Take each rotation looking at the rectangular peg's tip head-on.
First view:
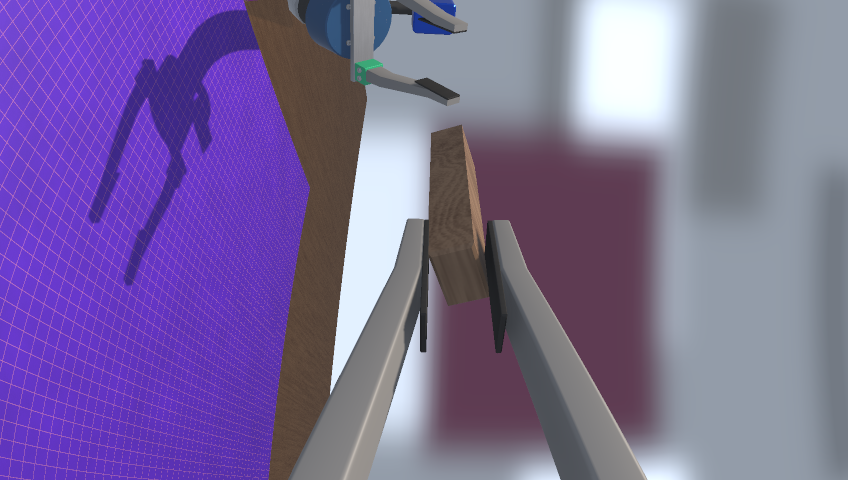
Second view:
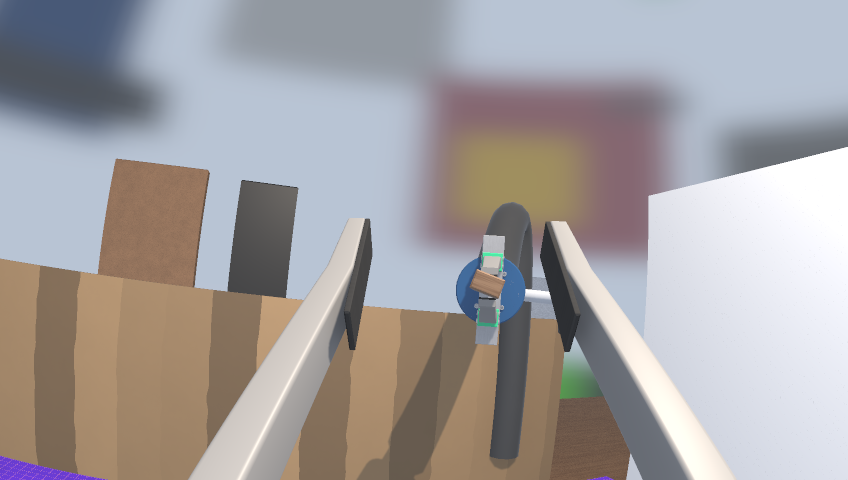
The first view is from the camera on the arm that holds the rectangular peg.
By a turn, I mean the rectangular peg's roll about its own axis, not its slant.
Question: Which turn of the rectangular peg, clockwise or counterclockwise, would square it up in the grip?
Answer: Counterclockwise
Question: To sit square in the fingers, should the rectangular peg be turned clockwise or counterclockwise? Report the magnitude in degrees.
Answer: 18° counterclockwise
